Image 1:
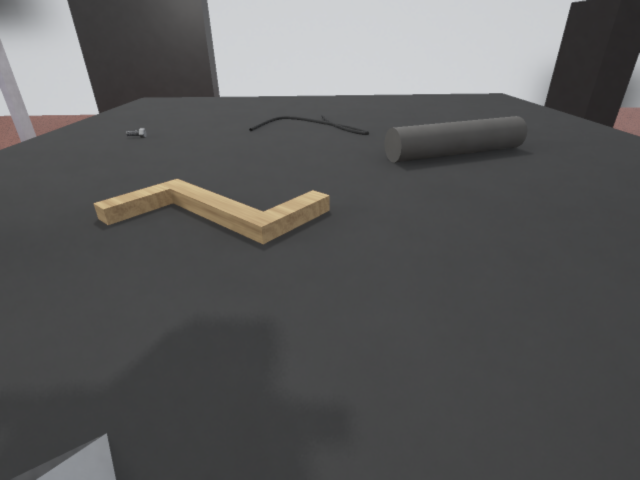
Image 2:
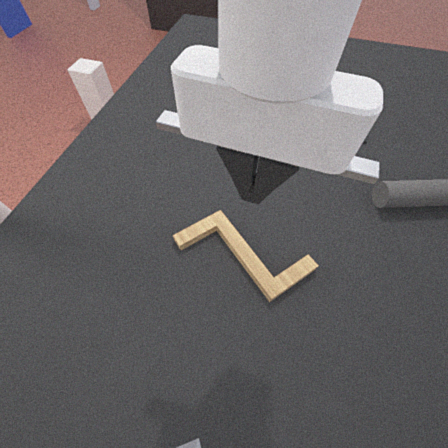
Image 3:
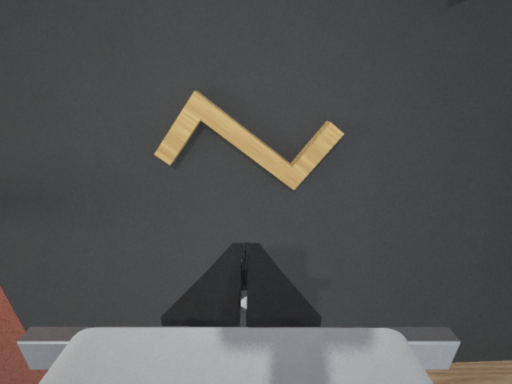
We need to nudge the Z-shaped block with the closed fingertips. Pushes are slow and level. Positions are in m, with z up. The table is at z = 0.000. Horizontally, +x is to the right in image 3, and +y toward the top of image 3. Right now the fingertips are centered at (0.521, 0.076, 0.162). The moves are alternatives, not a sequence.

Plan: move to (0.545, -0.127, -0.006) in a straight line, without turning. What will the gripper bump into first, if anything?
The steel pyramid

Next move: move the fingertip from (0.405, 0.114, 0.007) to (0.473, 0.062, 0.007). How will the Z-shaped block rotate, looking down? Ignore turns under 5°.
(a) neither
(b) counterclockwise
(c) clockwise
b

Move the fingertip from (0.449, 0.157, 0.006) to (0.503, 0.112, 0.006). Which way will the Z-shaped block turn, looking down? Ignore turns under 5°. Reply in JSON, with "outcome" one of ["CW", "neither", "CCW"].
{"outcome": "neither"}

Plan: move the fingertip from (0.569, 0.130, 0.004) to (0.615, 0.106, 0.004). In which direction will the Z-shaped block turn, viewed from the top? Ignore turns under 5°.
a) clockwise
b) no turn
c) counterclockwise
a

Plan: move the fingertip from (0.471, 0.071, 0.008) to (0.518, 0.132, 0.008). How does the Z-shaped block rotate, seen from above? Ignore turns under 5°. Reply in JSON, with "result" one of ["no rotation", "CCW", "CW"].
{"result": "CW"}

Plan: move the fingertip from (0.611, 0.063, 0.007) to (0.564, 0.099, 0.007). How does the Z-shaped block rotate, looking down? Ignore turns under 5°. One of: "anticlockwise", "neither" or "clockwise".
anticlockwise
